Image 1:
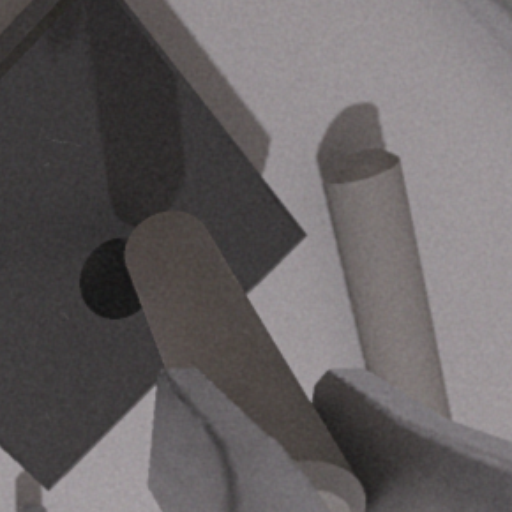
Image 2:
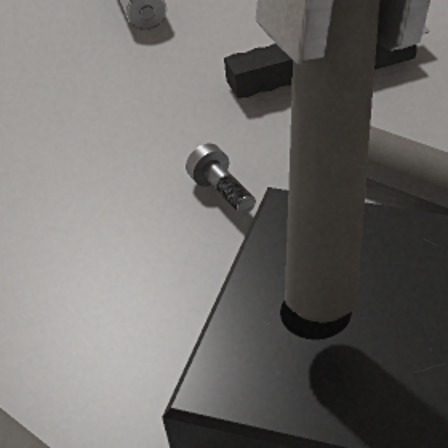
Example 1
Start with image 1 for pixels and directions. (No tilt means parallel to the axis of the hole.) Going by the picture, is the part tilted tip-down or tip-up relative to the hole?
tip-up

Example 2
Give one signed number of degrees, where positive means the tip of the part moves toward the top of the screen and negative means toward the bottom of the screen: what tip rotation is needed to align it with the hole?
-18.5

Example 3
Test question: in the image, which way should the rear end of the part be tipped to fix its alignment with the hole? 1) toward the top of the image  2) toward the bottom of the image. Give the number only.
1

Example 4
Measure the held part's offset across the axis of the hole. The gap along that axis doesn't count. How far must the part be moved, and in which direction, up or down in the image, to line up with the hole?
8.1 mm down

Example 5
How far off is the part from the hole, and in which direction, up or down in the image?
8.1 mm up

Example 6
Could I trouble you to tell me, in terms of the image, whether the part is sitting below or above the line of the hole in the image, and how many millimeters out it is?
Above, 8.1 mm

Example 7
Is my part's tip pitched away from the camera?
Yes.

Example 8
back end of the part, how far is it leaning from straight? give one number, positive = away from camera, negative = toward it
-6.6°
